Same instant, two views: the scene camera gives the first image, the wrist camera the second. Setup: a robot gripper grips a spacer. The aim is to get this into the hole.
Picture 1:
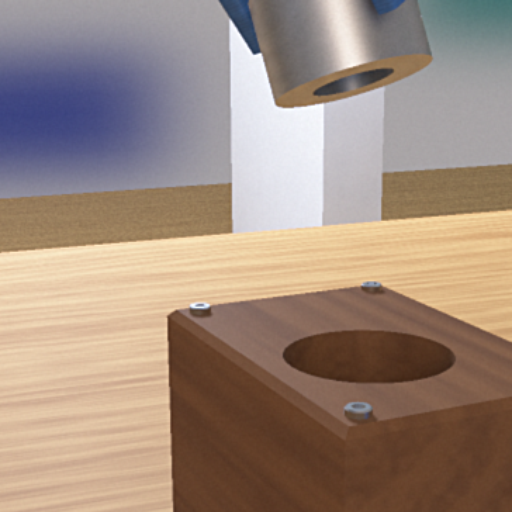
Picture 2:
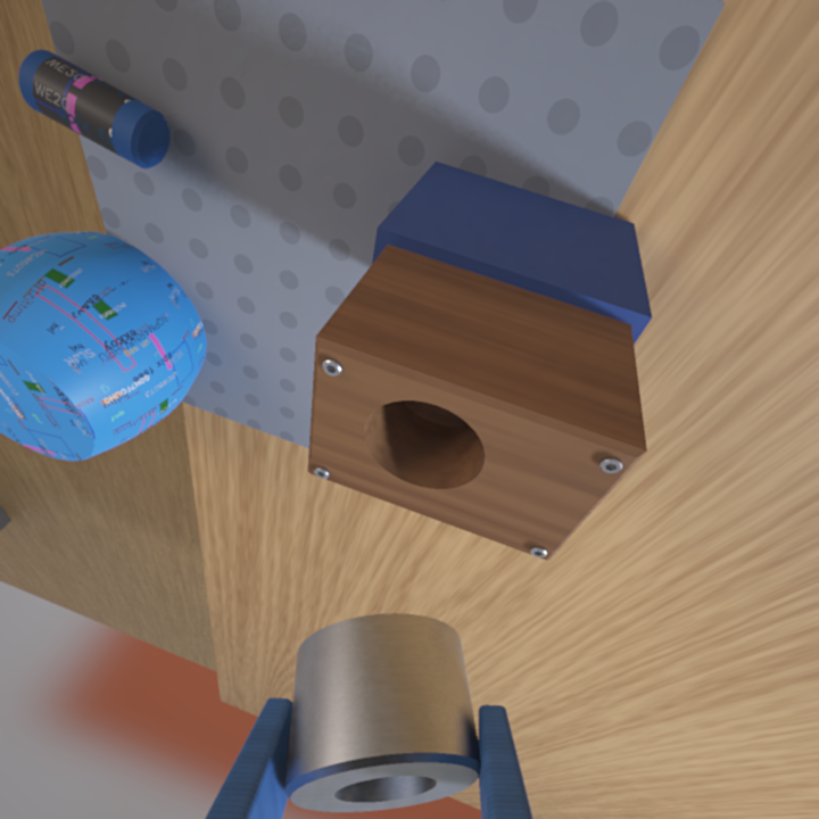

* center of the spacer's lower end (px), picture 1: (353, 82)
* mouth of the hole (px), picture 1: (368, 354)
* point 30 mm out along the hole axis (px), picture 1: (372, 196)
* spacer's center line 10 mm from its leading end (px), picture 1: (338, 27)
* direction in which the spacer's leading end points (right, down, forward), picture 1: [0.26, 0.97, 0.02]
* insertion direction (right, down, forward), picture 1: [0.01, 0.96, 0.30]
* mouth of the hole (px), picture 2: (422, 448)
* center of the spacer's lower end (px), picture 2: (380, 652)
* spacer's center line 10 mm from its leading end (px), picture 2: (383, 717)
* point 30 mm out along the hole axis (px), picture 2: (386, 549)
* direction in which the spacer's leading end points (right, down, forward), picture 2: [-0.10, -0.64, 0.76]
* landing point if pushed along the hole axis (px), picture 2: (443, 452)
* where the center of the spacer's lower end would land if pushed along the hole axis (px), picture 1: (348, 348)
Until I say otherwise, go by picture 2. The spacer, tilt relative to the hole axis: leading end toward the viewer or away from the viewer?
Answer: away
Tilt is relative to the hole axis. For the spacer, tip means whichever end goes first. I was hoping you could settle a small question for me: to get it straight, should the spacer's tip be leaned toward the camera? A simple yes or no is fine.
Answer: Yes
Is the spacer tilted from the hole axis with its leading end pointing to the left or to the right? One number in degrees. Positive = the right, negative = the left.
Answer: -21
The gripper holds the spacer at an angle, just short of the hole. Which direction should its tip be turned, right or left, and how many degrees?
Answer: Right, 21 degrees
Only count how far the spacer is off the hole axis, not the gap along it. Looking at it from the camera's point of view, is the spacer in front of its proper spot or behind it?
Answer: front
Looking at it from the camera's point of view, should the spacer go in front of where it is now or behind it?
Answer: behind
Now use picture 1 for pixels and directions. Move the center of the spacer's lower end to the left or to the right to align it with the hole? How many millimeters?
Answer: 3.8 mm right
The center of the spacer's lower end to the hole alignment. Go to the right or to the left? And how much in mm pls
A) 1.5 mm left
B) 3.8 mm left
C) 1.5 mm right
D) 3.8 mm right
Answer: D
